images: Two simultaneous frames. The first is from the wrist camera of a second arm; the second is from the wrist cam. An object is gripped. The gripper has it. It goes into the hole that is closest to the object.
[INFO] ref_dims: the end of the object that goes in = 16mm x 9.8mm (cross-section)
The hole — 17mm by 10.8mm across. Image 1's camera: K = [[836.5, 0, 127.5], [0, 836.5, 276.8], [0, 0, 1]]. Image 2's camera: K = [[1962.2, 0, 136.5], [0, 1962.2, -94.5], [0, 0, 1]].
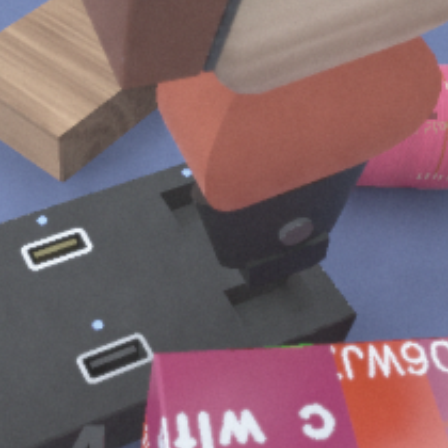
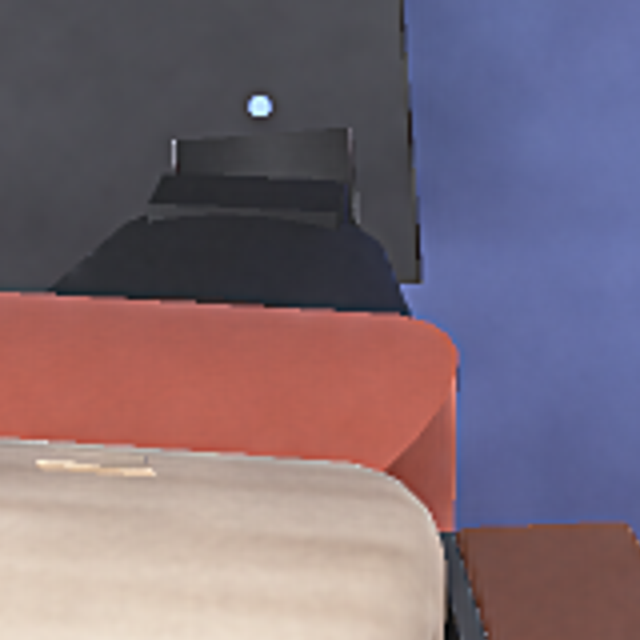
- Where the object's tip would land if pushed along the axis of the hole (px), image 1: [264, 295]
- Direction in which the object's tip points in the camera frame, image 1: [0.09, 0.50, 0.86]
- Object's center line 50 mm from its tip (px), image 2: [167, 490]
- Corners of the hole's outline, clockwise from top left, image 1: [222, 291], [292, 264], [320, 303], [249, 331]
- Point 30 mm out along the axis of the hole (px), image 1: [302, 201]
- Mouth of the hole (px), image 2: [266, 188]
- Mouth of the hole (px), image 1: [271, 297]
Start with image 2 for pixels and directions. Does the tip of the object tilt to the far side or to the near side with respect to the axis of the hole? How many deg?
Near side, 2 degrees
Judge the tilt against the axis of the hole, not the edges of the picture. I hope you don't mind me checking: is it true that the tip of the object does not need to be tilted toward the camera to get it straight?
Yes
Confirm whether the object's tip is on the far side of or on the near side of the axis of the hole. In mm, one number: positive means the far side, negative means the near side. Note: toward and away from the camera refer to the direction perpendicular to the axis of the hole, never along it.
-1.0
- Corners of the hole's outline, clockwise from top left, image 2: [172, 141], [352, 126], [360, 235], [182, 249]
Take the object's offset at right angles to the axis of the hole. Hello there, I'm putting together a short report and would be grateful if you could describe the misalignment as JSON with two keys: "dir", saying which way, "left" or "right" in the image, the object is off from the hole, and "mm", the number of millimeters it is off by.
{"dir": "left", "mm": 1.1}
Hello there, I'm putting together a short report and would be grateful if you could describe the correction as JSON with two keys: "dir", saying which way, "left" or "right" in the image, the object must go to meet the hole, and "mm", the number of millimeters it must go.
{"dir": "right", "mm": 1.1}
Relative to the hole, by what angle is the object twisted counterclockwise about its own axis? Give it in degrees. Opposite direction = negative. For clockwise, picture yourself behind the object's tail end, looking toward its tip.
-4
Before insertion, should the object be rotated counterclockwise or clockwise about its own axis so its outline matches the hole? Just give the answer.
Counterclockwise
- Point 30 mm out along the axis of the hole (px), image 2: [282, 300]
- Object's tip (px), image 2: [258, 217]
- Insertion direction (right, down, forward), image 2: [0.02, -0.16, 0.99]
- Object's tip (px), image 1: [274, 262]
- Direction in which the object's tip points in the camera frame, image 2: [0.18, -0.20, 0.96]
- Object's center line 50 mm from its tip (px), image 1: [297, 84]
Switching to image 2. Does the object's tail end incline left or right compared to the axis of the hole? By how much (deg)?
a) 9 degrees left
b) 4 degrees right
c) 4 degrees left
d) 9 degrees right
a
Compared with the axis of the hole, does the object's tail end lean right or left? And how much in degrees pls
Left, 9 degrees
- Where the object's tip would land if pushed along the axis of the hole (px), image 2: [253, 179]
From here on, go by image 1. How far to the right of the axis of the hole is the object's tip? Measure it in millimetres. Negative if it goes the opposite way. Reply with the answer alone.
-1.5
